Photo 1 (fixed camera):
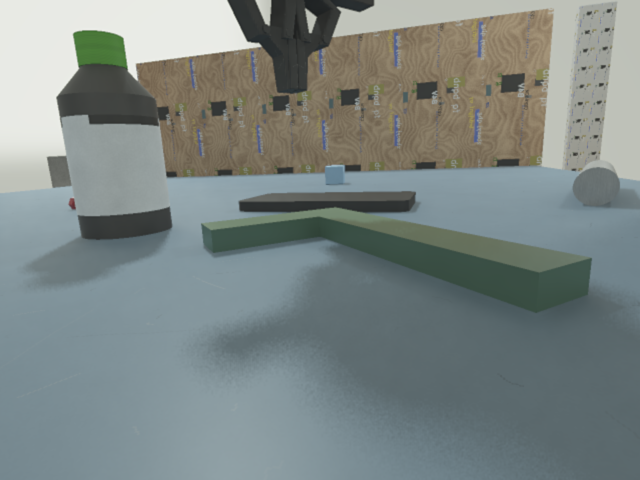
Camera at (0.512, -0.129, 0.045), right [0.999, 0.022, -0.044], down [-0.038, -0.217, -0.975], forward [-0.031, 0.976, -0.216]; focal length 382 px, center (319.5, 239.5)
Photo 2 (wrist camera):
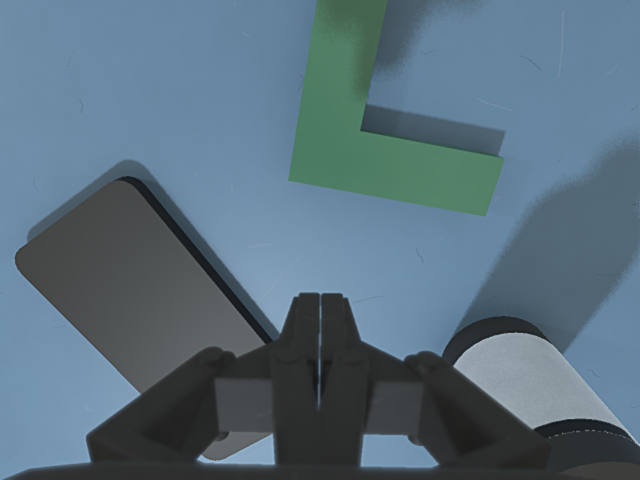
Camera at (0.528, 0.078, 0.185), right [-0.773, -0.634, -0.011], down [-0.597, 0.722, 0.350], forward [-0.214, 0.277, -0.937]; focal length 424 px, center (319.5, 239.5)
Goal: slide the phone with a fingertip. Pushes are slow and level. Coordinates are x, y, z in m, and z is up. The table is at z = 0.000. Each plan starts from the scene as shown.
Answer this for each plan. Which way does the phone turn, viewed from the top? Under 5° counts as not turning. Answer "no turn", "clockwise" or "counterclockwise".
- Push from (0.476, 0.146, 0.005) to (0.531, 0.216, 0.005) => counterclockwise
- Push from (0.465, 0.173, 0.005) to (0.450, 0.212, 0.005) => clockwise
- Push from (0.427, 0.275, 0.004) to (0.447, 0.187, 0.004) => counterclockwise
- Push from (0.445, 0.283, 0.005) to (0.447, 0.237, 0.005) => counterclockwise
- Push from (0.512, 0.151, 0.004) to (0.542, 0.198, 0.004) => counterclockwise
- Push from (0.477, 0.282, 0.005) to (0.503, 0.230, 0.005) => counterclockwise
